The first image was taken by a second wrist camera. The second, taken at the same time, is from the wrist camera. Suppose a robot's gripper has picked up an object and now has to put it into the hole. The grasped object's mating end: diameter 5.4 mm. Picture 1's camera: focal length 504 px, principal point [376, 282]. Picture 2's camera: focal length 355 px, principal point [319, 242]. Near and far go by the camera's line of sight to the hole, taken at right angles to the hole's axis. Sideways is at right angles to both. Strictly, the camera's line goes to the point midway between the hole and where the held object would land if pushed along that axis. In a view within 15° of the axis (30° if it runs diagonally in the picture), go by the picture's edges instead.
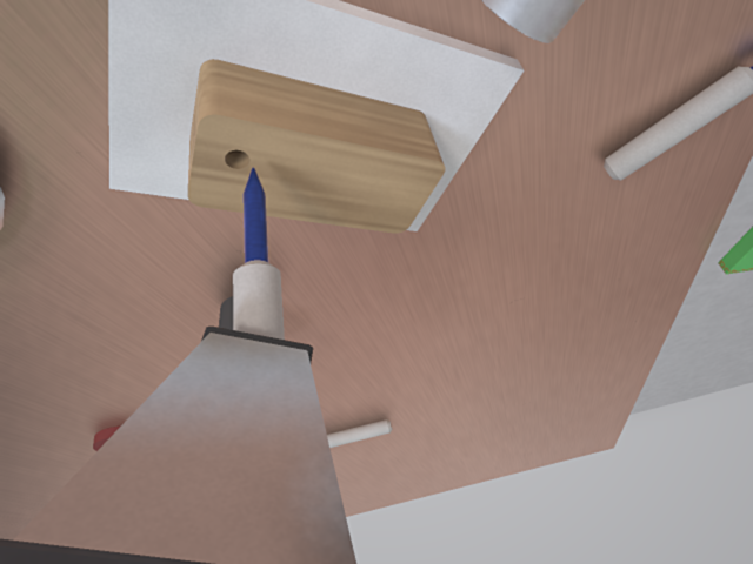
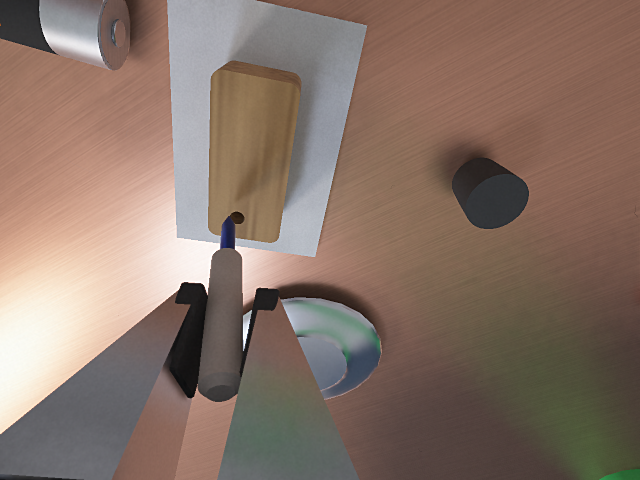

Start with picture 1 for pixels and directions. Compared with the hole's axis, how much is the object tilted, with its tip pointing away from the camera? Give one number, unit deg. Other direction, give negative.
-9.4

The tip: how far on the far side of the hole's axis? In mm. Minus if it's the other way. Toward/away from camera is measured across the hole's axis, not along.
-1.8
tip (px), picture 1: [253, 168]
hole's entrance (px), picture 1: [237, 159]
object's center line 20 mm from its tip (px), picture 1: [255, 236]
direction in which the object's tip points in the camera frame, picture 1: [-0.13, -0.89, 0.43]
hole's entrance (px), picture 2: [237, 218]
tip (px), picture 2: [229, 216]
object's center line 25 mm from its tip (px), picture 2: [227, 251]
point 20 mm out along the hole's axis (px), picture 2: [228, 243]
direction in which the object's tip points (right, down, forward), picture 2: [-0.18, -0.56, 0.81]
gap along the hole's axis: 5.4 mm
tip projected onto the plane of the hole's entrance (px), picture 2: [231, 210]
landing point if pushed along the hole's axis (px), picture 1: [252, 154]

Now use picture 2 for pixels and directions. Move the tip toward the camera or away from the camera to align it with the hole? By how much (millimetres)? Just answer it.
2.7 mm away

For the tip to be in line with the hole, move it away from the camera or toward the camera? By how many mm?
2.7 mm away

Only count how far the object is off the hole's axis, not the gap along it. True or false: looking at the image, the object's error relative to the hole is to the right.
False
